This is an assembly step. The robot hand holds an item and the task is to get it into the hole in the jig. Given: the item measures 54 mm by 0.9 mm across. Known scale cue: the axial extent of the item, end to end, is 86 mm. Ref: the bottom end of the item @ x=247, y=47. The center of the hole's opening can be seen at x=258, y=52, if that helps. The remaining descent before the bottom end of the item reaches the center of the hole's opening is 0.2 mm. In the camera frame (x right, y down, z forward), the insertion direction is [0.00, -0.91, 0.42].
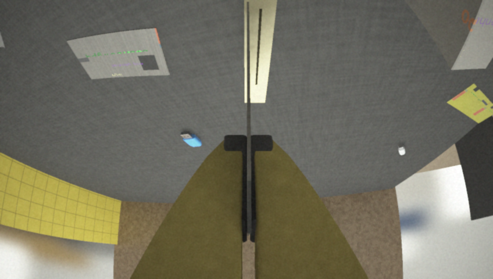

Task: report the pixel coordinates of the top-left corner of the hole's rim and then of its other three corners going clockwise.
x=259, y=10, x=262, y=10, x=257, y=83, x=255, y=83

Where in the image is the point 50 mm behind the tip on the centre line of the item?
x=248, y=137

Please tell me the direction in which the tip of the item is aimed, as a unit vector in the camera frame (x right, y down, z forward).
[0.00, -0.91, 0.42]

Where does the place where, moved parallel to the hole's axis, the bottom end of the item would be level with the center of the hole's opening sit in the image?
x=247, y=46

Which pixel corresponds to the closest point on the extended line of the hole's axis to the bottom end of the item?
x=258, y=52

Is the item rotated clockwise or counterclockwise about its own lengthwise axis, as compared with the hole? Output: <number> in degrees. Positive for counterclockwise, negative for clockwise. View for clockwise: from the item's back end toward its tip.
0

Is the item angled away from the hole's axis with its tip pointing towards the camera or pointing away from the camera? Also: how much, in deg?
0°

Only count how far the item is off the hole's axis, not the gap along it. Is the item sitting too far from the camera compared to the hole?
No

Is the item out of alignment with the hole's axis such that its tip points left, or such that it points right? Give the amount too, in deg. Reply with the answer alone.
0°
